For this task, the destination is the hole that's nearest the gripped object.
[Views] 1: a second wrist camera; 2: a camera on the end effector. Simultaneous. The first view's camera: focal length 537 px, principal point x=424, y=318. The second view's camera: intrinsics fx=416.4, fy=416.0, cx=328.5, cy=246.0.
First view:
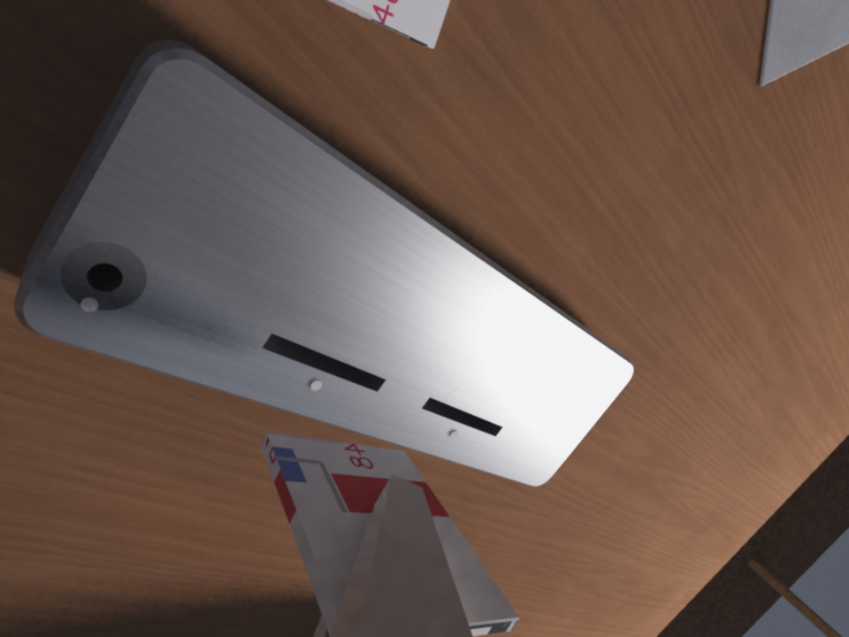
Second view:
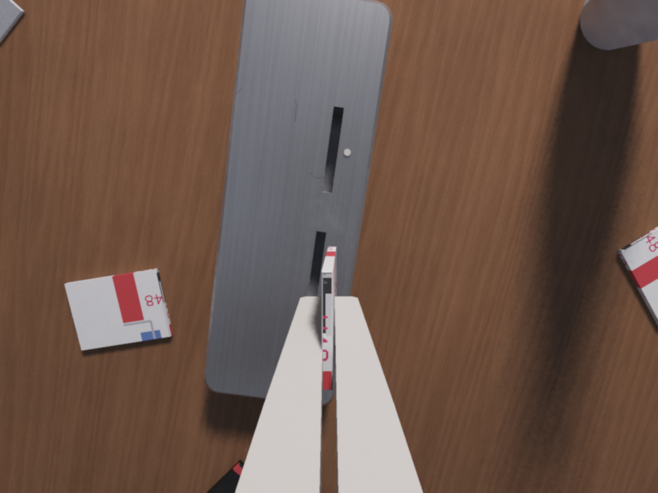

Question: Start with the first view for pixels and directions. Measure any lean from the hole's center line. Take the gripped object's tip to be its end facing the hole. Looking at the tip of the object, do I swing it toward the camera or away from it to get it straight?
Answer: Toward

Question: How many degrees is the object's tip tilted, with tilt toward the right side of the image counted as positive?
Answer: -2°

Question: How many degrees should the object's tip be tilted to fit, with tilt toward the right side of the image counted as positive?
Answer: 2°

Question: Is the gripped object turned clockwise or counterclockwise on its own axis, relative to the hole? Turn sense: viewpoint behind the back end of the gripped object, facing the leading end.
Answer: Counterclockwise

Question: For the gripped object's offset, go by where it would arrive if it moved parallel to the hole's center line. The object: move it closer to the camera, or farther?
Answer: Closer

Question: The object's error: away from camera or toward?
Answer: Away from the camera.
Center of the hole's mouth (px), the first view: x=329, y=365
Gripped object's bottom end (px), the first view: x=338, y=447
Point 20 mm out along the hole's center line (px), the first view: x=370, y=438
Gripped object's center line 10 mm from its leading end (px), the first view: x=362, y=492
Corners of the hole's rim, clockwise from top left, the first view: x=271, y=333, x=386, y=379, x=377, y=392, x=261, y=348
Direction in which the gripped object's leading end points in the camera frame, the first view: [-0.46, -0.43, 0.78]
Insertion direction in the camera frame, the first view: [-0.44, -0.47, 0.77]
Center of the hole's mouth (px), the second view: x=315, y=271
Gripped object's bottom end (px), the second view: x=332, y=290
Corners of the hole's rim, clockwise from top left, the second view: x=316, y=231, x=326, y=232, x=315, y=311, x=305, y=309
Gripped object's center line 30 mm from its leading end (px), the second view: x=327, y=328
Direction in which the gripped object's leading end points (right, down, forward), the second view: [0.04, -0.15, 0.99]
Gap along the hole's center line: 16 mm
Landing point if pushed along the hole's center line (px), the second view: x=331, y=277
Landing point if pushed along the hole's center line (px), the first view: x=308, y=385
